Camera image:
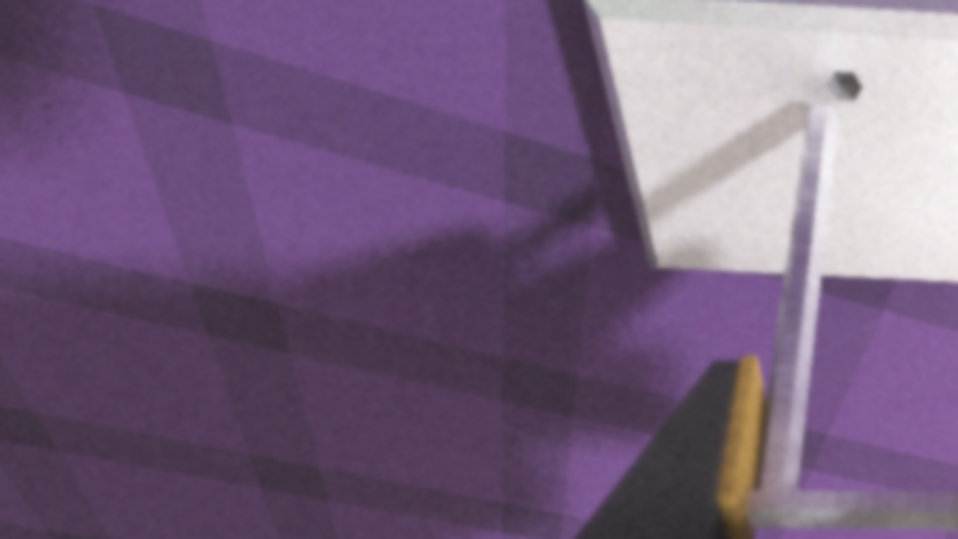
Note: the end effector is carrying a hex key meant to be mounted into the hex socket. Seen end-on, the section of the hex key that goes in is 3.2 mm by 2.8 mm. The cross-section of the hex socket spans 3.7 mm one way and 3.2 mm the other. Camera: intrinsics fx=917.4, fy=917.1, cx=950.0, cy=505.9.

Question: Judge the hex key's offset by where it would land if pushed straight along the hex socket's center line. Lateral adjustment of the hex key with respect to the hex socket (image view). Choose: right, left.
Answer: Right
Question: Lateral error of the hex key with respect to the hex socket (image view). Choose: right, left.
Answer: Left
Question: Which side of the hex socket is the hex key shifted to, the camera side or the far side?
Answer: The far side, 2.0 mm.
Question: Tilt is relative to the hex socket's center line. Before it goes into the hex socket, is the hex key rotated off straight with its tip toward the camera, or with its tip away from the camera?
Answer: It's rotated with its tip toward the camera.
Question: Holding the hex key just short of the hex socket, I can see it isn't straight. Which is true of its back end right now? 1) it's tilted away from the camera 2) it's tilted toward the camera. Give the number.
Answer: 1
